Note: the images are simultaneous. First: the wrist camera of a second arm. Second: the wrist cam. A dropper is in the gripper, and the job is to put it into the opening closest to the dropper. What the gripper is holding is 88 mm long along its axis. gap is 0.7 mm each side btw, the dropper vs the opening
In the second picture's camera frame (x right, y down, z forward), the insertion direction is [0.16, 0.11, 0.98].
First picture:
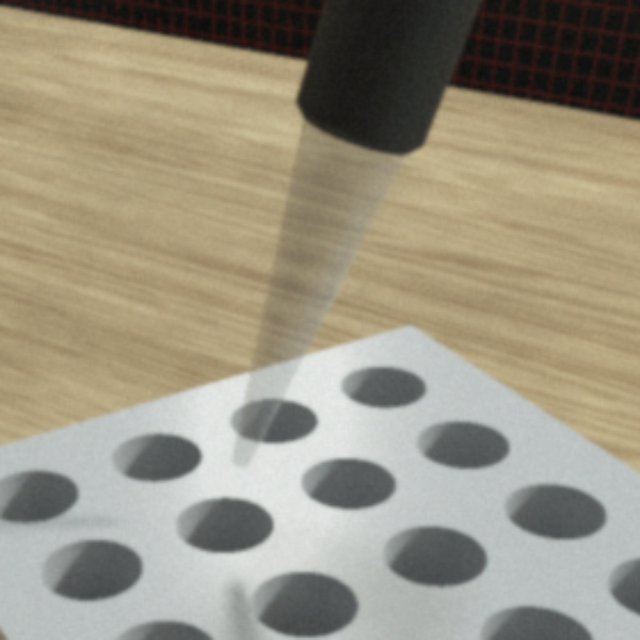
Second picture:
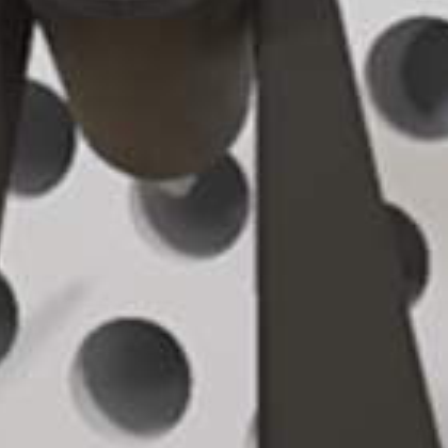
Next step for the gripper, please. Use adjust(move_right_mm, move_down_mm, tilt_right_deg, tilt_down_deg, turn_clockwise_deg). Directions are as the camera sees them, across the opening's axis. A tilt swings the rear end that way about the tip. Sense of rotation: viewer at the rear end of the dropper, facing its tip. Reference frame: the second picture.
adjust(-0.6, 2.0, -10, 14, 0)
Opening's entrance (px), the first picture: [224, 524]
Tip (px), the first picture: [239, 463]
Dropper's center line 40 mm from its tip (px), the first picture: [360, 121]
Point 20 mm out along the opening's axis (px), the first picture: [225, 379]
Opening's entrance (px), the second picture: [189, 199]
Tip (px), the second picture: [177, 185]
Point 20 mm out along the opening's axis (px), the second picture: [143, 217]
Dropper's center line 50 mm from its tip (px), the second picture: [155, 59]
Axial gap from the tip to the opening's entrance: 8 mm
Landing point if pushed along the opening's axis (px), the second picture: [195, 178]
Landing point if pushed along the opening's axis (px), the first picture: [239, 519]
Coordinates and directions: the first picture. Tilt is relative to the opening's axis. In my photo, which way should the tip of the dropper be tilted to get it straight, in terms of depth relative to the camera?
Away from the camera
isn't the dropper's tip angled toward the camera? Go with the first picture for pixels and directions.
yes
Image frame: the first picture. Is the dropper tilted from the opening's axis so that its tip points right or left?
Left
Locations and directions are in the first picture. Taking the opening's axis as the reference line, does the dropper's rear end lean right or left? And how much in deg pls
Right, 17.2°
